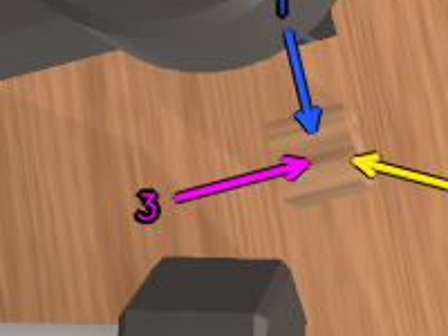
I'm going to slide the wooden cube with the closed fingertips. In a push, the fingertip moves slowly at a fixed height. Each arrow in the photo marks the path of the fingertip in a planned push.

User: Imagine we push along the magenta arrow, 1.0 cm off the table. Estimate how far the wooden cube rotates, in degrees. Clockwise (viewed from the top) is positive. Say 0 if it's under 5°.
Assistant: 0
